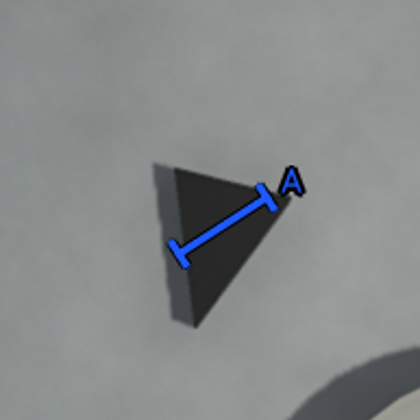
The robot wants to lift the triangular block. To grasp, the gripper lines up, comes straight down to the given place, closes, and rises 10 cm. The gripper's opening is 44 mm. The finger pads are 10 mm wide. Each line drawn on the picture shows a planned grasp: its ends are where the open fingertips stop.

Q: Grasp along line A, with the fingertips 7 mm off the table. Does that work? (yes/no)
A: no
